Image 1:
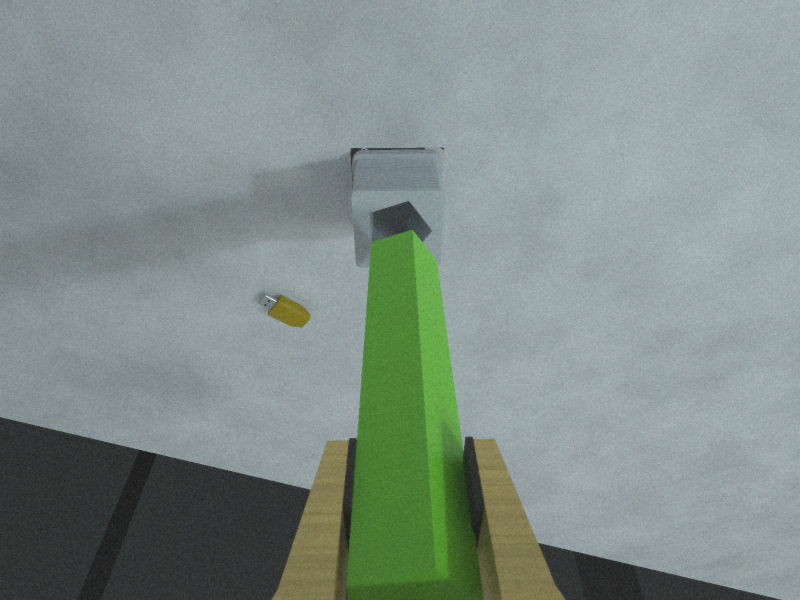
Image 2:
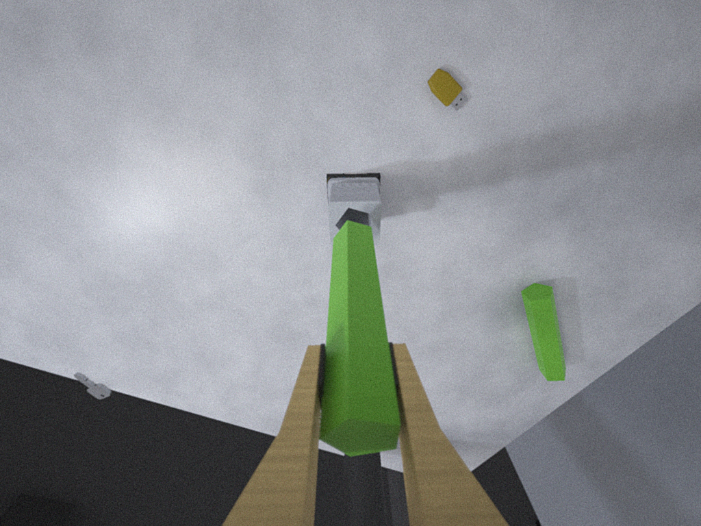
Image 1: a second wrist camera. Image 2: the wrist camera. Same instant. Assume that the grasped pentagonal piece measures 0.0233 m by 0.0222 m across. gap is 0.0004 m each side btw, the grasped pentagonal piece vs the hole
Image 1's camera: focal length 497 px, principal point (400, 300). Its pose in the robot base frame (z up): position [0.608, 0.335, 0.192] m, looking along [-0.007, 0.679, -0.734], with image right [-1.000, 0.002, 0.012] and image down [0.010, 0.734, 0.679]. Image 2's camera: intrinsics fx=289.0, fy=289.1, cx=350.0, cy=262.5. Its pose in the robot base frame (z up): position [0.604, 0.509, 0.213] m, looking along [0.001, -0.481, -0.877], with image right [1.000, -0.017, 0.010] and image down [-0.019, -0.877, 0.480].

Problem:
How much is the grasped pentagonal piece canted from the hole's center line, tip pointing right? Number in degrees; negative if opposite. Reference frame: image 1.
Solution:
0

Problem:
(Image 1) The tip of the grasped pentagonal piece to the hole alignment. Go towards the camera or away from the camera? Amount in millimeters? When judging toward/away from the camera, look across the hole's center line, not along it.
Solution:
1.4 mm towards

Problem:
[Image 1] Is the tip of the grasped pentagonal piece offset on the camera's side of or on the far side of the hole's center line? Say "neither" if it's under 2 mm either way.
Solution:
neither

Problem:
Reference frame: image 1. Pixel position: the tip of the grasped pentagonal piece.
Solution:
(401, 260)

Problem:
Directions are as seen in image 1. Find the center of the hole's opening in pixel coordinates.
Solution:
(398, 231)

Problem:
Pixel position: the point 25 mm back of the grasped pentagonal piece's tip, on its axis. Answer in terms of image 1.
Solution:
(402, 303)

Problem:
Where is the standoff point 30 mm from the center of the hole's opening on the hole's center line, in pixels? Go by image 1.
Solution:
(398, 275)

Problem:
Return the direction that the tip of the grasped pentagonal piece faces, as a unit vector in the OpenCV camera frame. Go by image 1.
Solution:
[-0.01, -0.58, 0.81]

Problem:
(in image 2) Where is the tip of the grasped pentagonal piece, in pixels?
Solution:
(354, 237)

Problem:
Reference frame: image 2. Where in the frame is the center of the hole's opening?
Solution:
(354, 224)

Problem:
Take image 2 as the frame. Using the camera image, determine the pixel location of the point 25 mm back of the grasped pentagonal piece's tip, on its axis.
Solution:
(355, 262)

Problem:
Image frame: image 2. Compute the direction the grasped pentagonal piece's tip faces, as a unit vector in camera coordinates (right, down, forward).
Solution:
[-0.01, -0.58, 0.81]

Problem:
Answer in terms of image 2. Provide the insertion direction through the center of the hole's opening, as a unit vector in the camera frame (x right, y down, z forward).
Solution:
[-0.01, -0.58, 0.81]

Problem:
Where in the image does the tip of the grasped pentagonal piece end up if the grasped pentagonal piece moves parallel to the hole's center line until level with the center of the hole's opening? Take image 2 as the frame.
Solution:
(353, 222)

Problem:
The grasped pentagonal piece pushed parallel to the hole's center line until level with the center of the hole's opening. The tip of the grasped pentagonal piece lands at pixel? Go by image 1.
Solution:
(400, 234)
